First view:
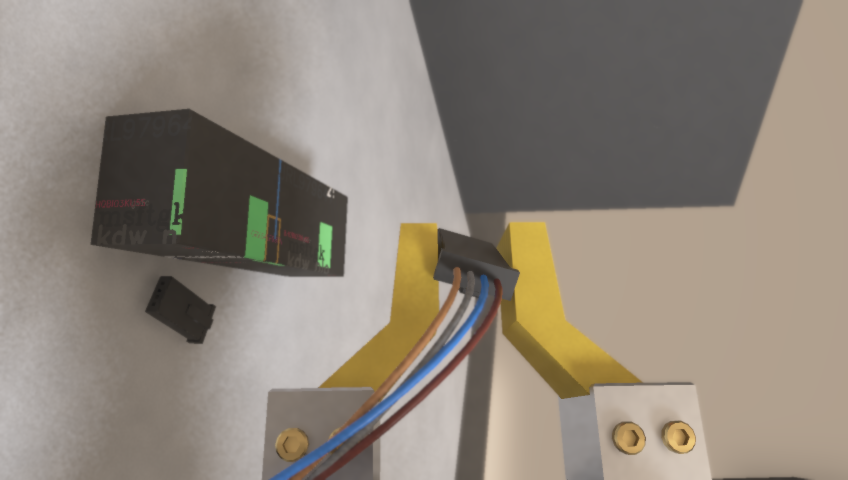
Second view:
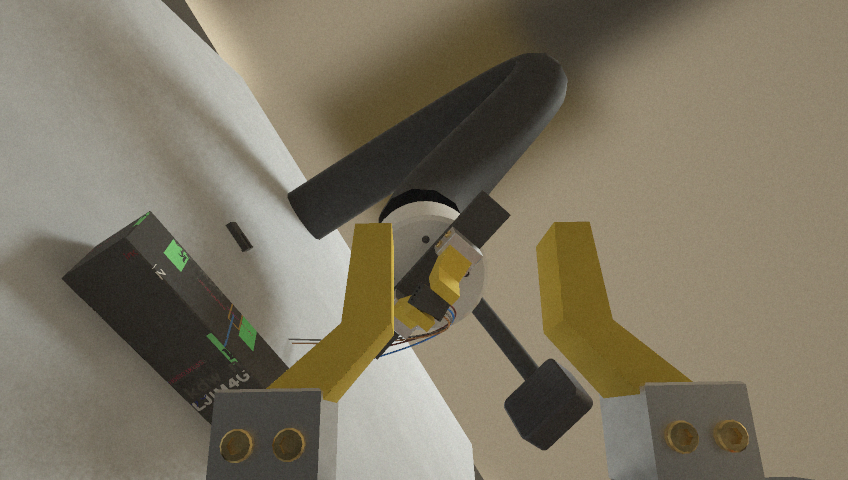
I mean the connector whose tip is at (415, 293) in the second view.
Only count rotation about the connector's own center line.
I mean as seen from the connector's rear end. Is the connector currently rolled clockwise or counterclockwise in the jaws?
Clockwise
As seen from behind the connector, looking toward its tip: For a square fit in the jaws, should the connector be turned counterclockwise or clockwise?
Counterclockwise
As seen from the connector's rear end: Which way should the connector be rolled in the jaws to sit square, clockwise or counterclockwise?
Counterclockwise
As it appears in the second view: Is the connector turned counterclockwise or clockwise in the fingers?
Counterclockwise
